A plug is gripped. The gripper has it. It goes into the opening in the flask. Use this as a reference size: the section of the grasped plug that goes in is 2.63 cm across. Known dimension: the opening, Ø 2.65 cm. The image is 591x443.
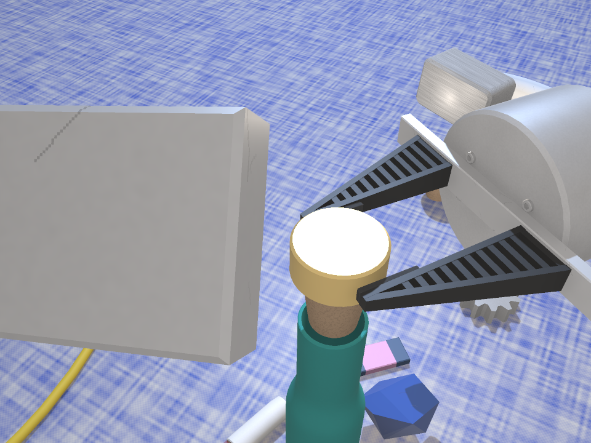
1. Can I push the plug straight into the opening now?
Yes. It's lined up and straight, so slide it straight in.
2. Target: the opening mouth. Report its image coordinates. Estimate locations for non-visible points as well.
[333, 319]
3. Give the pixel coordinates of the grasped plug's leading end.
[333, 317]
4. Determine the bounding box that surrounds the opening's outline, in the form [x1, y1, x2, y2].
[301, 294, 364, 345]
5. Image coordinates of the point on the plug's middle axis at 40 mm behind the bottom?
[339, 250]
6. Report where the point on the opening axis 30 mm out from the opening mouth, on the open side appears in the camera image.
[337, 270]
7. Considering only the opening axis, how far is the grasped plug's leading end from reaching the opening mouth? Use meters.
0.0011 m
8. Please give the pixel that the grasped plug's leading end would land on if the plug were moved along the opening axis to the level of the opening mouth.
[333, 319]
